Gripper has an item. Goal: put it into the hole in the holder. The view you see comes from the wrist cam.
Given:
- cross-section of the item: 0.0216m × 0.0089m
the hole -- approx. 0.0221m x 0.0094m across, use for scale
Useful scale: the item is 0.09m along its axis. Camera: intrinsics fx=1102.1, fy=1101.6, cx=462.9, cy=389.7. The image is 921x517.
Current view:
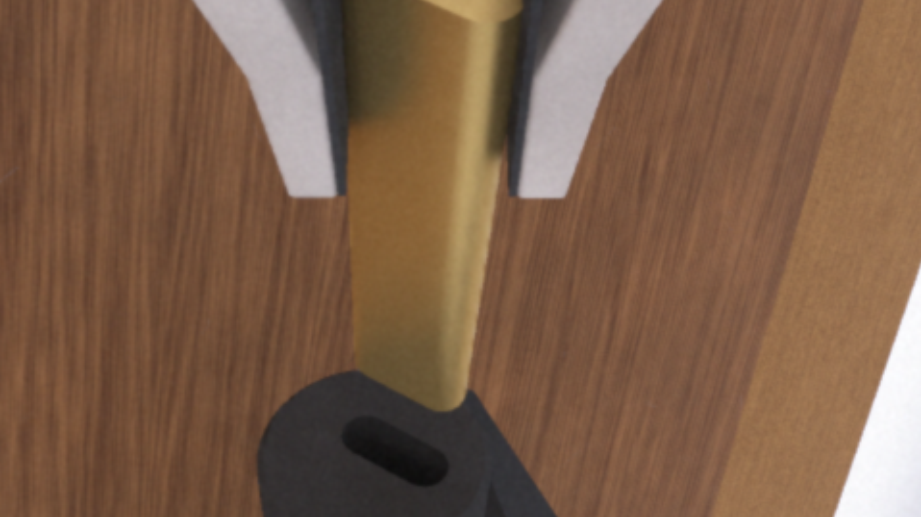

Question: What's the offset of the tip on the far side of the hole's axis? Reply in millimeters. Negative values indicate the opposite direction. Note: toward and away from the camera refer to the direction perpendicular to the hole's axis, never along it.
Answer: 4.9

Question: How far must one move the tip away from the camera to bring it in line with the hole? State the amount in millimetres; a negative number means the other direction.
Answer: -4.9

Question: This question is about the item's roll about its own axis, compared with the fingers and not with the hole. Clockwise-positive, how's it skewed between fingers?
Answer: +30°

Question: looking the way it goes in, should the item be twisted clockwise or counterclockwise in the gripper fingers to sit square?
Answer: counterclockwise

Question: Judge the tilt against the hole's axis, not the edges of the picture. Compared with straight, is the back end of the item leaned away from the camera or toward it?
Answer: Toward the camera

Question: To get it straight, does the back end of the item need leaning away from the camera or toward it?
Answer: Away from the camera

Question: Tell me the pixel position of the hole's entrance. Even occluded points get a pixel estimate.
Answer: [394, 450]

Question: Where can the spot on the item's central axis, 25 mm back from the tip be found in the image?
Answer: [414, 297]

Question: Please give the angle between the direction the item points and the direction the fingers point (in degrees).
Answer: 4

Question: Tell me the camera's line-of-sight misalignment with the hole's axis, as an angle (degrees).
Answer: 36

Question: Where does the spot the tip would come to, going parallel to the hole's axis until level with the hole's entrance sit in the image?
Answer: [407, 430]

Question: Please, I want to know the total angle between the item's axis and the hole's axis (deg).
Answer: 11
